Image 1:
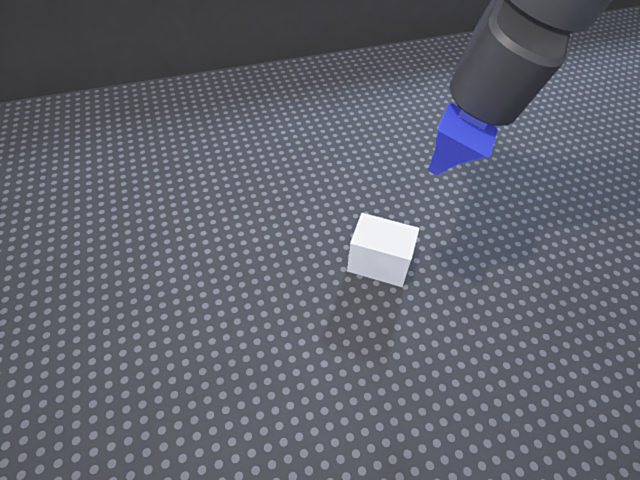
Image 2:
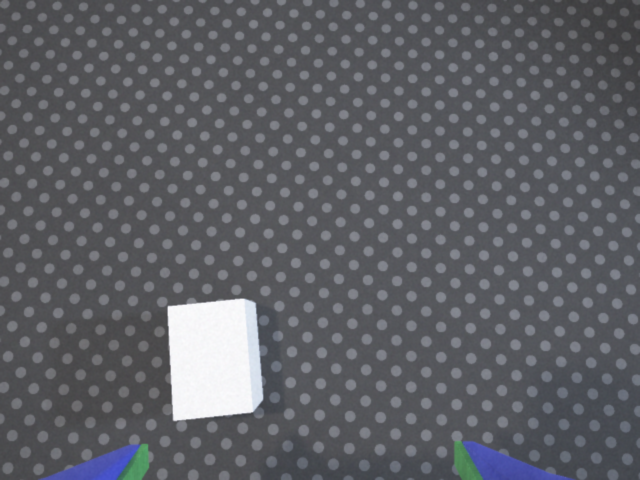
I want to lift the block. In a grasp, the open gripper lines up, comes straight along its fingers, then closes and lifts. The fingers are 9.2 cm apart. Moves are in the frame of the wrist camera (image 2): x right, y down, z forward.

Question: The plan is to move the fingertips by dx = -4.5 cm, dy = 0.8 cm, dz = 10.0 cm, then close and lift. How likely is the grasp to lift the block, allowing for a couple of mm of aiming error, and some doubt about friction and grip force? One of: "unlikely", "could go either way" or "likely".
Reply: likely

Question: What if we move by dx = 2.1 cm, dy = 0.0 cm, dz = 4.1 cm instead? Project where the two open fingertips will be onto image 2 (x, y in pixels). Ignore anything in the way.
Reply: [239, 409] and [479, 407]

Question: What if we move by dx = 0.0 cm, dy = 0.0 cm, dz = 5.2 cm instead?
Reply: [192, 400] and [419, 397]
